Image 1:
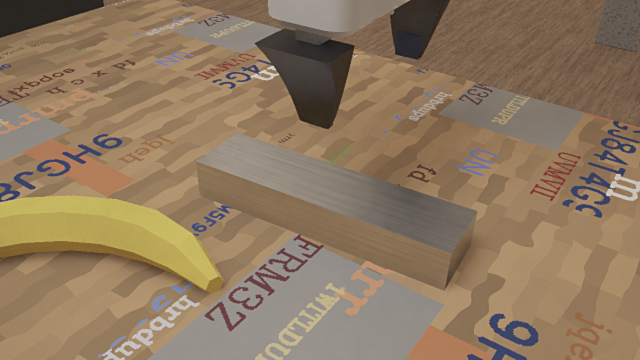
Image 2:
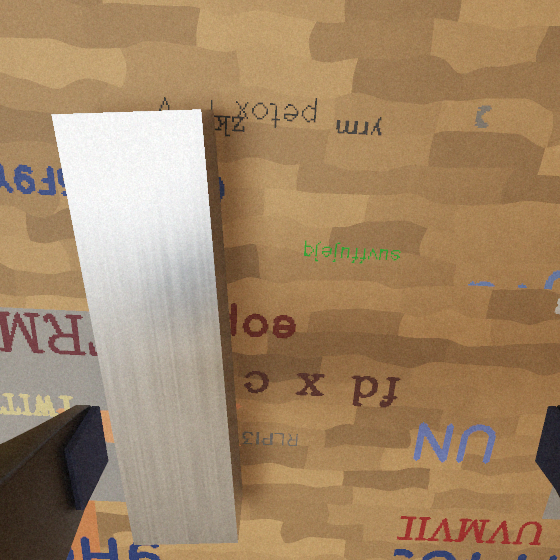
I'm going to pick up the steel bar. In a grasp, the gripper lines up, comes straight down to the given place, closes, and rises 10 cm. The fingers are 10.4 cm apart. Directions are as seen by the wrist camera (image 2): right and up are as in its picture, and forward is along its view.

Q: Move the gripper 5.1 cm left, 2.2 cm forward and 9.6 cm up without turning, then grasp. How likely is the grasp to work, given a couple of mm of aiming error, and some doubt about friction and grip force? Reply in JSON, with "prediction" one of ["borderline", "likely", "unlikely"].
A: {"prediction": "unlikely"}

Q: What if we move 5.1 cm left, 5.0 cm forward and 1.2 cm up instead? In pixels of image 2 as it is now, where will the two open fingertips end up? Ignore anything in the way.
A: (12, 350) and (311, 351)

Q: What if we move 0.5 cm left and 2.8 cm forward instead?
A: (123, 402) and (471, 402)

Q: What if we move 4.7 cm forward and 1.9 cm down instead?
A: (156, 443) and (462, 443)

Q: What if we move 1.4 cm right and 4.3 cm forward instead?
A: (195, 390) and (507, 390)

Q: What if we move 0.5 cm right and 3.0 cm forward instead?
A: (157, 400) and (501, 400)
